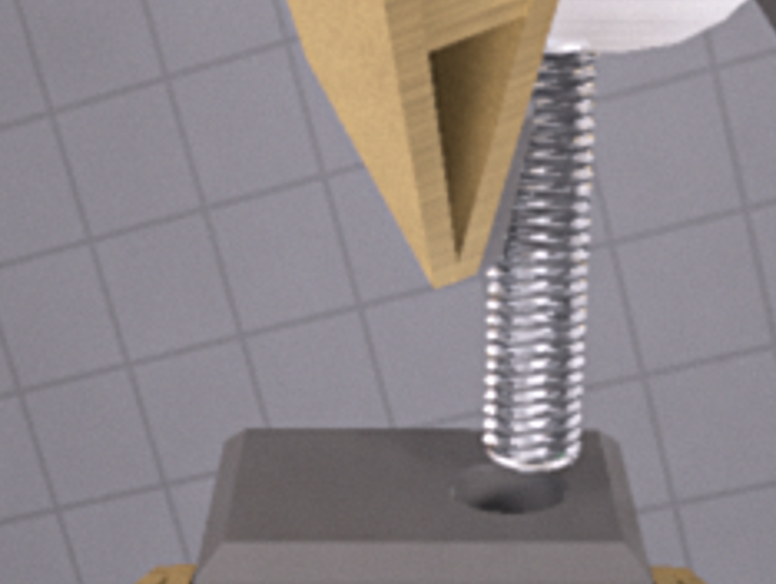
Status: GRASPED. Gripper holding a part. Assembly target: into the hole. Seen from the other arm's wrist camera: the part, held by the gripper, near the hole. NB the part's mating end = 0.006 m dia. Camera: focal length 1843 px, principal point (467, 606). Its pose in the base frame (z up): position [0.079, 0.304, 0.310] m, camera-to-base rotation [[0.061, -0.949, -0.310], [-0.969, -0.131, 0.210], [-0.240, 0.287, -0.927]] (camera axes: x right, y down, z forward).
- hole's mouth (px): (509, 487)
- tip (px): (532, 453)
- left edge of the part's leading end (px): (485, 451)
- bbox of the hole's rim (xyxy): [453, 464, 565, 511]
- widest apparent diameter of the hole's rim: 113 px
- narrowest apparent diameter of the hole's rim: 47 px
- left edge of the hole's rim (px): (452, 485)
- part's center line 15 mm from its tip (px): (540, 218)
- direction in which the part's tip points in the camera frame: [-0.01, 0.88, 0.48]
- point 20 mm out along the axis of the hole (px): (518, 171)
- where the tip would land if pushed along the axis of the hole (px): (531, 483)
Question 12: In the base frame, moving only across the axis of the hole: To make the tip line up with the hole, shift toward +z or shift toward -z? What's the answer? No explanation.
+z
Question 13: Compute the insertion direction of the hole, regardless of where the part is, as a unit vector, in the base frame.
[-0.98, 0.00, -0.19]
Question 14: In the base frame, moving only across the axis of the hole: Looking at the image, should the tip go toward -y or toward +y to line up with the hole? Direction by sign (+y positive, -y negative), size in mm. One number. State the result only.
1.2
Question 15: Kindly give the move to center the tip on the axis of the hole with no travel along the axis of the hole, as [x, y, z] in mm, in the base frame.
[-0.2, 1.2, 1.0]
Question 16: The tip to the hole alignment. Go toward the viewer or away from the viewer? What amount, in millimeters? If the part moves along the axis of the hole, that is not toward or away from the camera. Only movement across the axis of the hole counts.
0.7 mm toward
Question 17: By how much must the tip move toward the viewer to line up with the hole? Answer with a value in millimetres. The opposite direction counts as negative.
0.7
